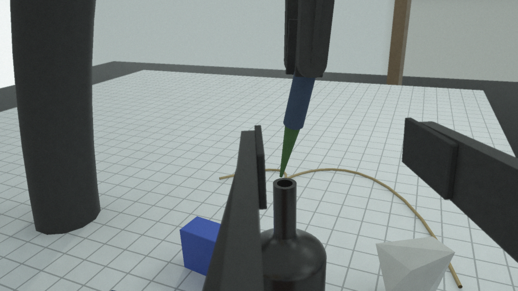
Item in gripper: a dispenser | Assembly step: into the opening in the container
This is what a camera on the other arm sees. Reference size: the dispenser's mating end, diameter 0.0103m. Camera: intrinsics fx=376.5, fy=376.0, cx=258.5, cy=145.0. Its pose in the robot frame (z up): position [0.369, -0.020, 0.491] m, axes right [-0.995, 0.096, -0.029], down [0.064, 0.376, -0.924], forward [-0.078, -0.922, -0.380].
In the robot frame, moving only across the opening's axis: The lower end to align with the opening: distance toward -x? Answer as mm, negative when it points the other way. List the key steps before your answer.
Move to the right ≈ 2.7 mm, along [-0.99, 0.15, 0.00]
Move away from the viewer ≈ 0.6 mm, along [-0.15, -0.99, 0.00]
x: 2.7 × -0.99 + 0.6 × -0.15 = -2.8 mm
Answer: +2.8
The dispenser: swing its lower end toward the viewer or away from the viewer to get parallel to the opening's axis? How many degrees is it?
toward, 8°
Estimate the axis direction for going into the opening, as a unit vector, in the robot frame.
[0.00, 0.00, -1.00]
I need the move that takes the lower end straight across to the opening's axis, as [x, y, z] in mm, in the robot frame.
[-2.7, -0.2, 0.0]
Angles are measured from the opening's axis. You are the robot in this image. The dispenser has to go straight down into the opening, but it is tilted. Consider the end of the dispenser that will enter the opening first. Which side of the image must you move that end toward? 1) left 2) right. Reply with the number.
2
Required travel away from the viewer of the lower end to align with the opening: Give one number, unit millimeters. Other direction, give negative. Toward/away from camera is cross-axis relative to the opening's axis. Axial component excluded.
+0.6
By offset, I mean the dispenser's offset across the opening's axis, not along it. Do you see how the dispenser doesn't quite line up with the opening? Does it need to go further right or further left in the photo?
It needs to go further right.
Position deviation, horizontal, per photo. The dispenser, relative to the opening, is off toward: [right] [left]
Left
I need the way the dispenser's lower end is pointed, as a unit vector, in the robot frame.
[0.17, -0.17, -0.97]
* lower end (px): [280, 176]
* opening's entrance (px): [284, 183]
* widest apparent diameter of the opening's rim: 16 px
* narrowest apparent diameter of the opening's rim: 7 px
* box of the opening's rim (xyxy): [276, 179, 292, 187]
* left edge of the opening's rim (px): [276, 183]
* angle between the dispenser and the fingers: 18°
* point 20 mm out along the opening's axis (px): [284, 157]
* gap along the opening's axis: 5.5 mm
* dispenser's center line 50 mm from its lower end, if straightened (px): [280, 107]
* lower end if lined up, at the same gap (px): [284, 176]
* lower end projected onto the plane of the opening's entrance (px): [280, 183]
